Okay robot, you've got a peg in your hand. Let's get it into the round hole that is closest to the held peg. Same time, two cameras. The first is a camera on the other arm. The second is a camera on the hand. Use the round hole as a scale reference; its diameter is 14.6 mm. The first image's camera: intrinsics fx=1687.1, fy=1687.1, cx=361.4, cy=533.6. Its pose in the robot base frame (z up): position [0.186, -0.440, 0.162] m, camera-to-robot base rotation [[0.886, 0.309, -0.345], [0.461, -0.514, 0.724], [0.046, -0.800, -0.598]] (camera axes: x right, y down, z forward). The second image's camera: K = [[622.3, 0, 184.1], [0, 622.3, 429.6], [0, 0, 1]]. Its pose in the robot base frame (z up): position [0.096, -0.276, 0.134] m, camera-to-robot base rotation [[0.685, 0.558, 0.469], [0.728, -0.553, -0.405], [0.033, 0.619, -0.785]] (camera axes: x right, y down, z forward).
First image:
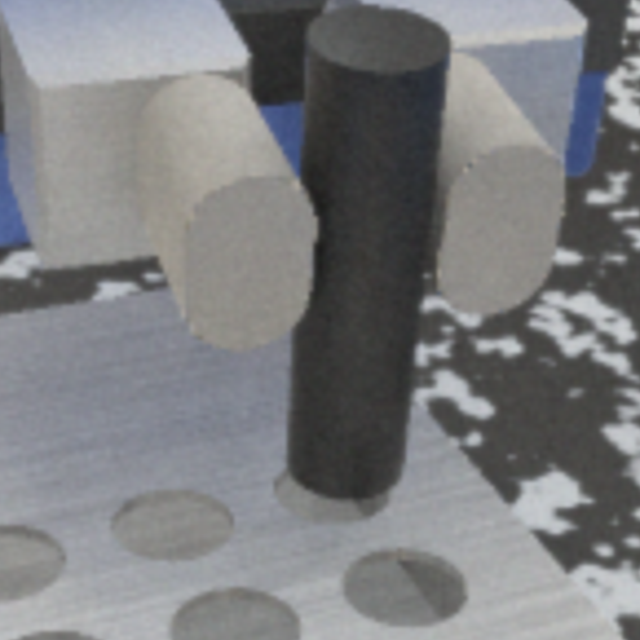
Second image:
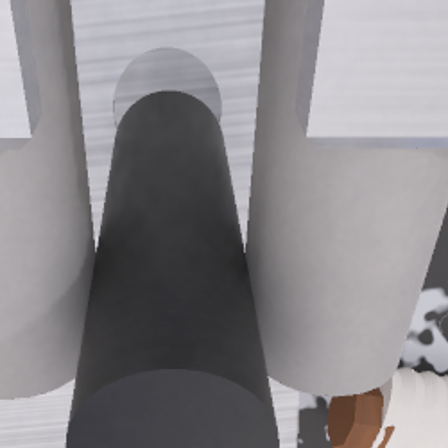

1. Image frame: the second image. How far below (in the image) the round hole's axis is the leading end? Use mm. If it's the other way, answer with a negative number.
3.5
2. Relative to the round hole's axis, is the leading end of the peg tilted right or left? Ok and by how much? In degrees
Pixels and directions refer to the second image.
Right, 1 degree
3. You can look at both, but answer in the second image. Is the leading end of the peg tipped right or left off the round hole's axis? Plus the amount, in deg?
Right, 1 degree
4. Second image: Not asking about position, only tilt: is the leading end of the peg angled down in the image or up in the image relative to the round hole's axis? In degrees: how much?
Up, 6 degrees
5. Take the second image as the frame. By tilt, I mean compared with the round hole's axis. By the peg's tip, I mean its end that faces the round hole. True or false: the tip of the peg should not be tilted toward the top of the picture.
True
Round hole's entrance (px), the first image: [332, 488]
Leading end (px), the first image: [345, 461]
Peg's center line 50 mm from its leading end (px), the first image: [376, 79]
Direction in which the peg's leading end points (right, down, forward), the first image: [-0.07, 0.74, 0.67]
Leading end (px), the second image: [169, 150]
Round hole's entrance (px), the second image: [167, 110]
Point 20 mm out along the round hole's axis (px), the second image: [169, 150]
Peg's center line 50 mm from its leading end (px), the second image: [172, 408]
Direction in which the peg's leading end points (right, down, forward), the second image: [-0.02, -0.70, 0.72]
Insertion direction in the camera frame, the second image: [-0.03, -0.62, 0.78]
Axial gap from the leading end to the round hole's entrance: 6.4 mm
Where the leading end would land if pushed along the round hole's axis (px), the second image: [168, 138]
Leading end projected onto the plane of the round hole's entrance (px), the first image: [343, 504]
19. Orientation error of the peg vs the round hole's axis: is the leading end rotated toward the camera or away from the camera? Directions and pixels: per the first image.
Away
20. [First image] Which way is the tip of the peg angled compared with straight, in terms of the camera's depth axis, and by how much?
Away from the camera, 6°
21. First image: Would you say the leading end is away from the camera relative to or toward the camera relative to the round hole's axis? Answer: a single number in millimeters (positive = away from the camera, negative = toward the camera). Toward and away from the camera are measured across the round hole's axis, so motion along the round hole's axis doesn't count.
-3.2
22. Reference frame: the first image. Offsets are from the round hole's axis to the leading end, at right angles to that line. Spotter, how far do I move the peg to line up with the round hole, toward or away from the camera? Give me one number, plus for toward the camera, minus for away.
-3.2 mm
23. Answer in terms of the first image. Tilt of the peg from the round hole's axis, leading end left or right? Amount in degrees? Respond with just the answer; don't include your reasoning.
Left, 1 degree
